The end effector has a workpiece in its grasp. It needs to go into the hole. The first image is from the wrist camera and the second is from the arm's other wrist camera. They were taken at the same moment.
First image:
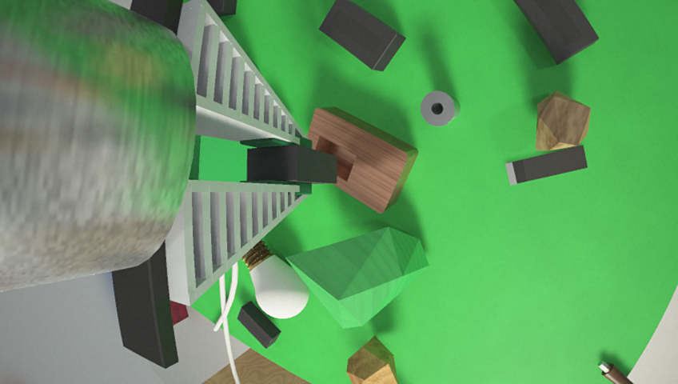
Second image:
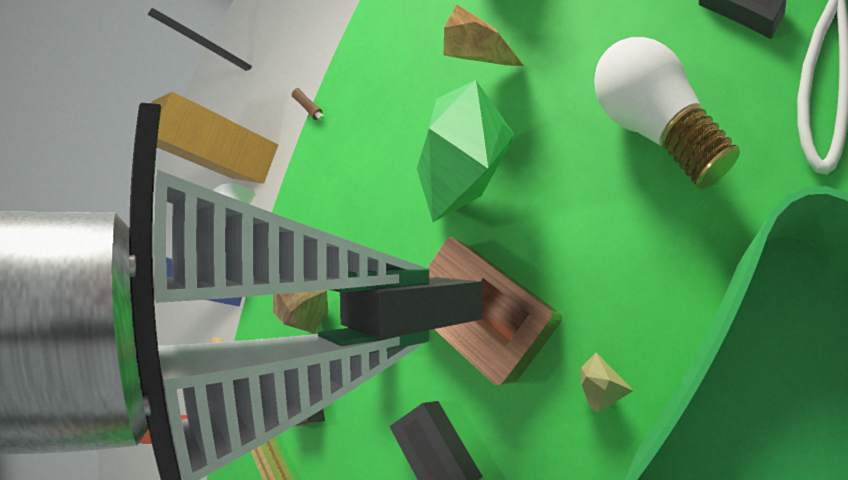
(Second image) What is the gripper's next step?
Swing the workpiece's back end 16° toward the top of the picture and 12° to the near side, pivoting on its leading end. Turn it 29° clockwise, as seen from its back end. Shift the workpiece 2.1 mm toward the bottom of the picture and 5.0 mm to the near side. Then push it straight in.
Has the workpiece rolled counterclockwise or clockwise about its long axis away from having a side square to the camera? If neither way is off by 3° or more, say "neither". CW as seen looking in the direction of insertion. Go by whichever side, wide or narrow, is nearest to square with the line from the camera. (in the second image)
Clockwise
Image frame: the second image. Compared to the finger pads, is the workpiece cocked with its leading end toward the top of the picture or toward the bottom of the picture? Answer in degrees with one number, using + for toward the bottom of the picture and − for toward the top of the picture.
0
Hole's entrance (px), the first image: (333, 158)
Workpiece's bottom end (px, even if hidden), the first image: (315, 170)
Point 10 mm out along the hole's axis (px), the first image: (323, 161)
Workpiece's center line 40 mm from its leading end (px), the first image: (279, 165)
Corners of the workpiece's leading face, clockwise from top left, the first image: (296, 158), (336, 157), (336, 182), (296, 183)
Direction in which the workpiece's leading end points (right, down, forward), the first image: [0.34, 0.00, 0.94]
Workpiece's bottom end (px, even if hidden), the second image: (458, 297)
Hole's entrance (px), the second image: (494, 311)
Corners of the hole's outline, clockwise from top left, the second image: (482, 277), (529, 313), (505, 347), (461, 309)
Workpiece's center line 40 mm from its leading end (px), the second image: (376, 307)
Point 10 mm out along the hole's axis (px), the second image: (484, 309)
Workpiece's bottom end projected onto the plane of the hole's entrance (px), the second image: (485, 304)
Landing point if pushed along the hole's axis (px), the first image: (340, 162)
